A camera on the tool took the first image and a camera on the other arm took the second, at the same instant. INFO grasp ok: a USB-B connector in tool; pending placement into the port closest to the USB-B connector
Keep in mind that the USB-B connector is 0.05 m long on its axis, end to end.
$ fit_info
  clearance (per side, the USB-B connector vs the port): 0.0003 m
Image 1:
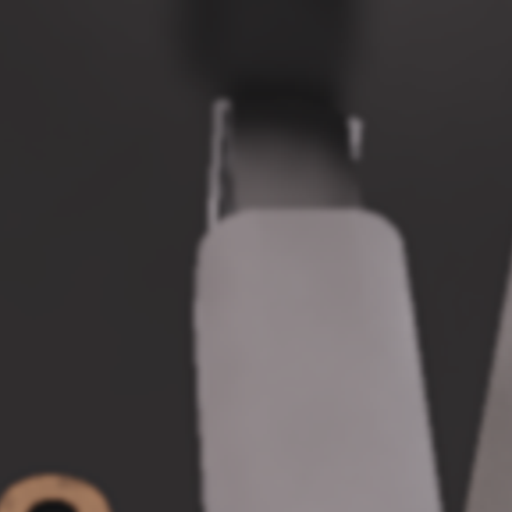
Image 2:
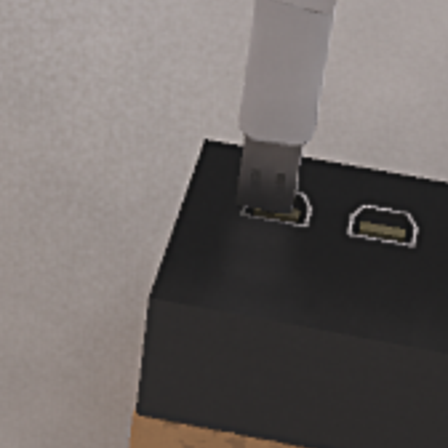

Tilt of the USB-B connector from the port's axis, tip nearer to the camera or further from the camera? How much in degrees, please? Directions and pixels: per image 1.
0°
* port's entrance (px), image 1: (283, 166)
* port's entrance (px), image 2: (278, 205)
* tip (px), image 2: (266, 198)
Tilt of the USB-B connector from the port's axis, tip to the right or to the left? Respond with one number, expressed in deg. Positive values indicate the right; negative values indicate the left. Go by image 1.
0
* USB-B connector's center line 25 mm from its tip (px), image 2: (290, 40)
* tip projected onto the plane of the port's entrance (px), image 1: (283, 142)
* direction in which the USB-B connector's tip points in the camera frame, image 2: [-0.10, 0.81, 0.57]
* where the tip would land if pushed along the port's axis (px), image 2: (265, 203)
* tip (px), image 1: (284, 151)
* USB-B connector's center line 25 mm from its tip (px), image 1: (311, 434)
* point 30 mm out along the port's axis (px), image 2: (307, 15)
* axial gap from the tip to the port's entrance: 1 mm
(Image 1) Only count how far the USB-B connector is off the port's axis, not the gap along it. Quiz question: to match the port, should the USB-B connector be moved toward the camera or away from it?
Away from it
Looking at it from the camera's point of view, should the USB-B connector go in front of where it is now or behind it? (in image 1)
behind
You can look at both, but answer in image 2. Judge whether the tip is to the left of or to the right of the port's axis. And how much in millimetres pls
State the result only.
left, 2 mm
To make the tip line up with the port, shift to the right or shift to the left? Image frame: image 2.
right
